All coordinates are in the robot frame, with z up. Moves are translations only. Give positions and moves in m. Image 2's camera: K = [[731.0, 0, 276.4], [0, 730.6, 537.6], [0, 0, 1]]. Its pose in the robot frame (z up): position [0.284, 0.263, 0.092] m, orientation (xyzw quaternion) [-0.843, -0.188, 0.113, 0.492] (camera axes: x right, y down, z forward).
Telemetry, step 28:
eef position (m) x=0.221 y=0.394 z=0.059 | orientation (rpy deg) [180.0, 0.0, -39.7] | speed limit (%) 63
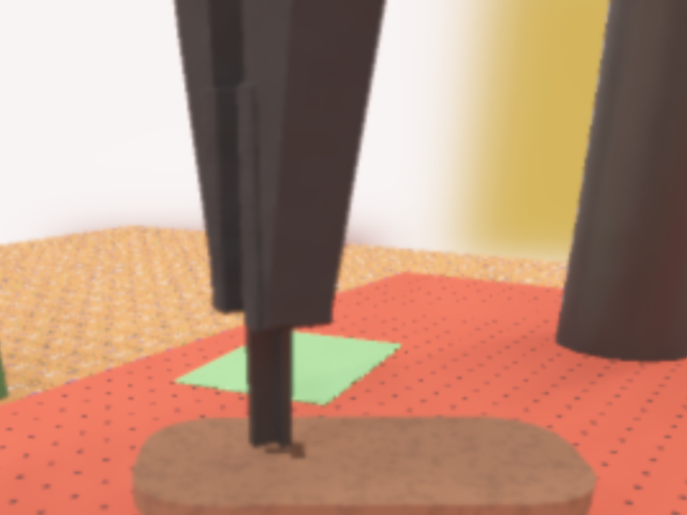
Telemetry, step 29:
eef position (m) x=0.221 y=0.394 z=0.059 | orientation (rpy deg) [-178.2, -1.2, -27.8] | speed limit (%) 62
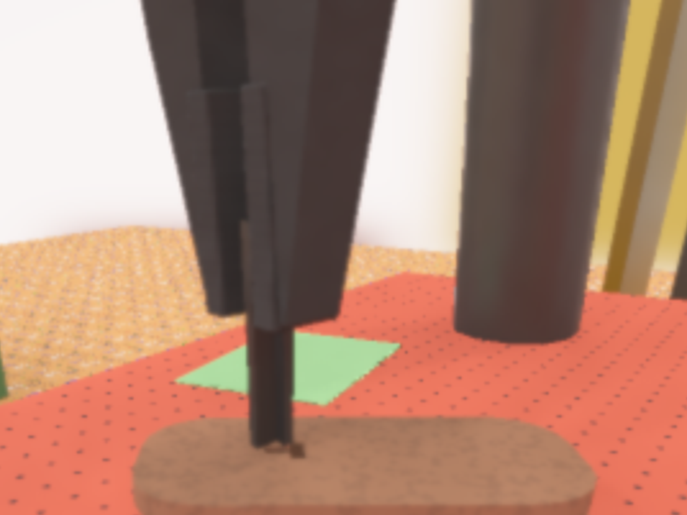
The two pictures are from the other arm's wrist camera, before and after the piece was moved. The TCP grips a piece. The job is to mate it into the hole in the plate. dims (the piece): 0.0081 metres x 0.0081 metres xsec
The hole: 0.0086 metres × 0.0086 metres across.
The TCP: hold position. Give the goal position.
x=0.221 y=0.394 z=0.059
